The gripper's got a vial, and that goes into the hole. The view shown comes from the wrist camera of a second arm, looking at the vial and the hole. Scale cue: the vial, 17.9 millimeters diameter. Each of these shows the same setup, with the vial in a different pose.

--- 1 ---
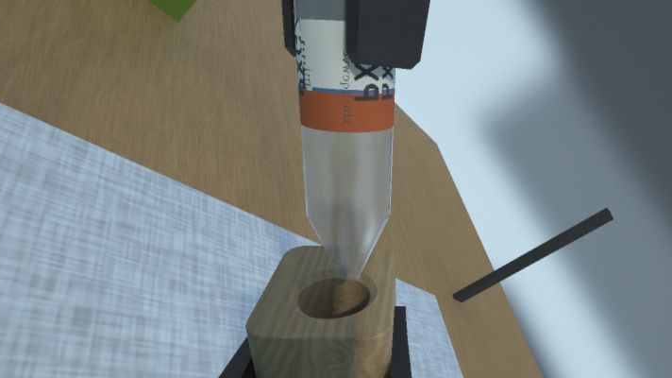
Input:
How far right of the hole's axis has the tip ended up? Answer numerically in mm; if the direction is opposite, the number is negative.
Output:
4.1

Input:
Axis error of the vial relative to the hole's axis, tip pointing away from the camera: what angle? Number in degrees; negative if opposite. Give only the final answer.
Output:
-1

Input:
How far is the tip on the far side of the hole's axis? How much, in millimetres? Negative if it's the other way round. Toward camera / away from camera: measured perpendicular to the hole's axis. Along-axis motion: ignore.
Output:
-8.5

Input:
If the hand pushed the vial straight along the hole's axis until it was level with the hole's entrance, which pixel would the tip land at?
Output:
(351,309)

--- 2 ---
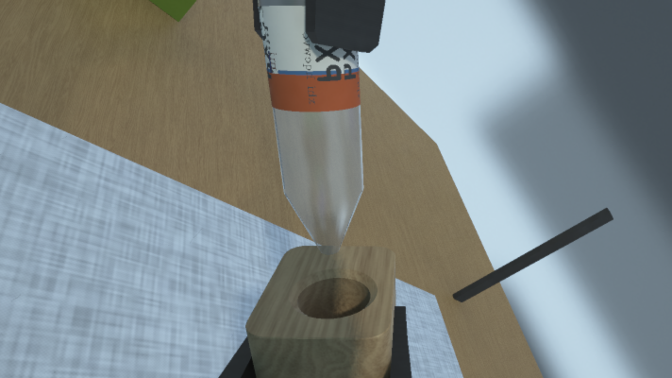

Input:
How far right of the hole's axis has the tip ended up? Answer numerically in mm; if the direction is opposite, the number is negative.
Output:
-0.1

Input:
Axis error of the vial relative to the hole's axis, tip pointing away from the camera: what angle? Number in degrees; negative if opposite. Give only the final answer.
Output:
0

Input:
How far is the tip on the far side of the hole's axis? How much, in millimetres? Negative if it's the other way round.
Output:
0.2

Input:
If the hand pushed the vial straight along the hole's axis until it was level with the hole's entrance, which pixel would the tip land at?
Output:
(333,291)

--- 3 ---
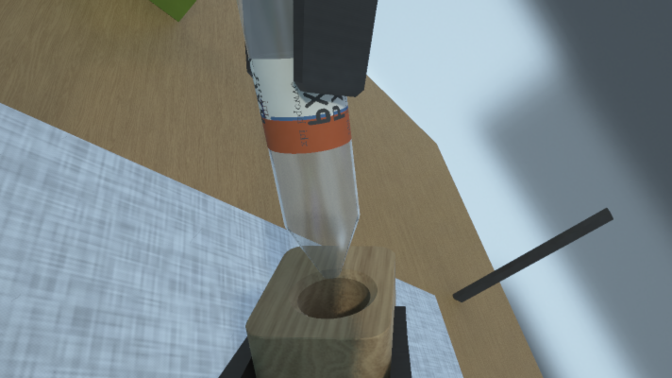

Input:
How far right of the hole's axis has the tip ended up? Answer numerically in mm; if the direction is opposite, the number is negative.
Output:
-0.2

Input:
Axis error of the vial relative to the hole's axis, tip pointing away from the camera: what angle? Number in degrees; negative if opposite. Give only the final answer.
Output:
1

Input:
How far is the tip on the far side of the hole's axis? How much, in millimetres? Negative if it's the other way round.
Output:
1.9

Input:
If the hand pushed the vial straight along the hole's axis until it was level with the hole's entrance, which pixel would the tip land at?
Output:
(332,287)

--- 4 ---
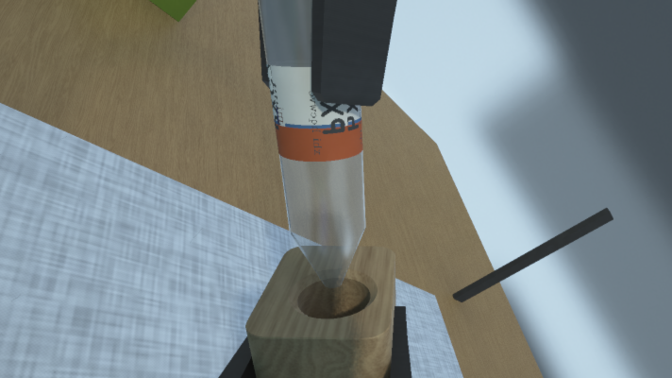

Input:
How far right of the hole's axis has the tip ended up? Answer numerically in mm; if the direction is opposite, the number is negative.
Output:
0.0

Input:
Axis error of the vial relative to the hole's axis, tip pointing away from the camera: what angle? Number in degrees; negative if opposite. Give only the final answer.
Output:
0

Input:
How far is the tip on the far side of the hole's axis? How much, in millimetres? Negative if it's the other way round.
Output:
0.0

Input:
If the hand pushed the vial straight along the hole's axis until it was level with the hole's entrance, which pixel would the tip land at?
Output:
(333,291)

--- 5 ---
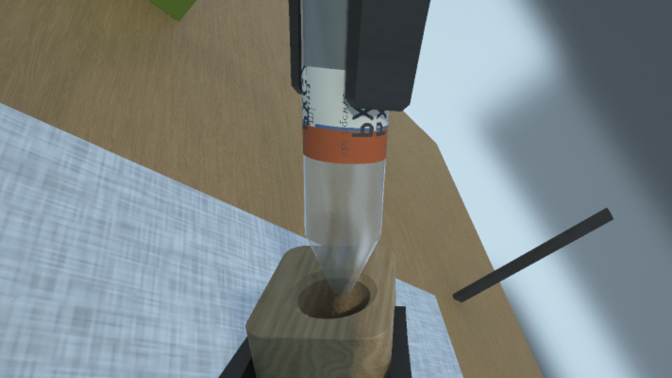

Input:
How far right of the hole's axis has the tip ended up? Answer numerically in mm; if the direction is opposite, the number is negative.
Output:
2.1

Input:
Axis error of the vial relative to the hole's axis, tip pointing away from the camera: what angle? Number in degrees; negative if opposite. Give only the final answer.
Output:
-3

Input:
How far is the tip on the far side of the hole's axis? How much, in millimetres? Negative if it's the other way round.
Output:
-2.5

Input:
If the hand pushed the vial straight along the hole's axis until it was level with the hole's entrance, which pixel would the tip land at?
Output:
(342,296)
